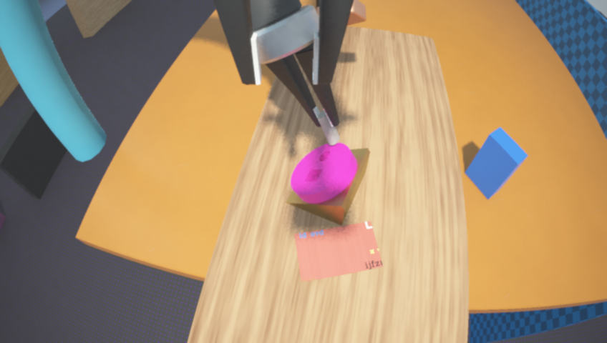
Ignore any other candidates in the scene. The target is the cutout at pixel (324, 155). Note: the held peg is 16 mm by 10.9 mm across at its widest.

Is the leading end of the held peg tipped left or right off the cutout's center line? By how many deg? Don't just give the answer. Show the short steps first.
Leading end at (334, 141)
30 mm back along its center line: (325, 119)
If it were straight, that would be at (321, 121)
The difference has a component of 4.8 px right
At about 0.92 px/mm, that's 4.8 / 0.92 = 5.2 mm
Its back end leans asin(5.2 / 30) = 10° that way, so its leading end points left
=> 10 degrees left
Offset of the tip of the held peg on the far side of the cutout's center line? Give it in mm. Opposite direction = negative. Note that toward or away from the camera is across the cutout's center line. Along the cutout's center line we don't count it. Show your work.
Leading end at (334, 141), cutout at (324, 155)
Gap along the axis ≈ 4.9 mm
Pushed straight in, it lands at (336, 144)
Its miss has a component of 2.2 px to the far side
Scale that way ≈ 0.47 px/mm
Offset = 2.2 / 0.47 = 4.7 mm
=> 4.7
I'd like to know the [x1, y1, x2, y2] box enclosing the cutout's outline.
[318, 150, 329, 161]
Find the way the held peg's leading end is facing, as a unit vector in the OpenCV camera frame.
[0.38, 0.73, 0.57]
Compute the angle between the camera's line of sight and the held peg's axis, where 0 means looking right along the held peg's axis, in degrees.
58
